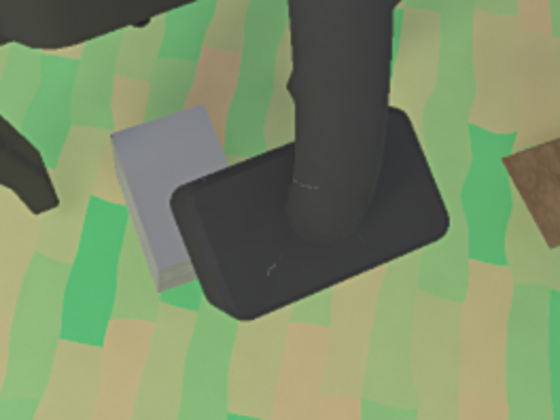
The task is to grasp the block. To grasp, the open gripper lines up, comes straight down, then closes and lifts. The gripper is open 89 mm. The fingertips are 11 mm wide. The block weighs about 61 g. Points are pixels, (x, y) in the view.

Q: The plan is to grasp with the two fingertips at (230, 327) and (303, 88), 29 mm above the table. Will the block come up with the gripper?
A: No.
